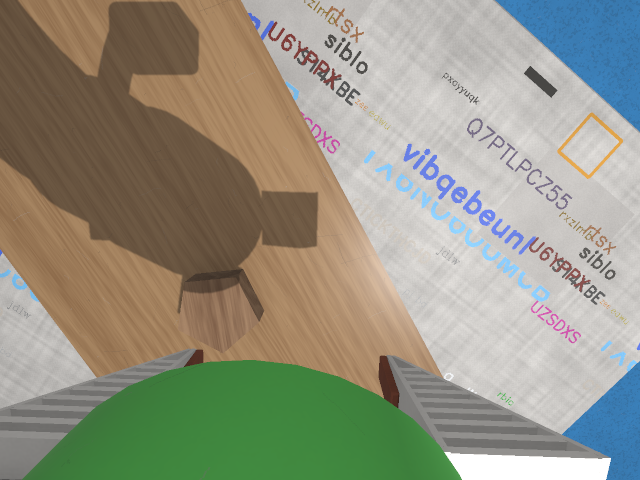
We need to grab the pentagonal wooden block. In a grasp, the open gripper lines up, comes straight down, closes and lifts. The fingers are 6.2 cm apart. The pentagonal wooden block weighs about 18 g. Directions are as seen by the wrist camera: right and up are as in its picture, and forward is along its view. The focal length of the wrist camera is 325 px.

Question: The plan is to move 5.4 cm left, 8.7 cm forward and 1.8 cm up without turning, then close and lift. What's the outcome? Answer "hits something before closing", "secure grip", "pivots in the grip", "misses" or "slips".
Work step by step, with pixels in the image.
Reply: Open fingertips: [167, 280] and [266, 283]
Their height above the table: 1.1 cm
Way in: clear.
The fingers overlap it by 0.6 cm from their tips.
Width at the pads: 3.6 cm
Once gripped, the pads press on it about 20° from head-on.
Weight: about 18 g
Center of mass: [220, 307], 1.9 cm horizontally from the middle of where it's gripped
The pads can hold that.
Answer: secure grip
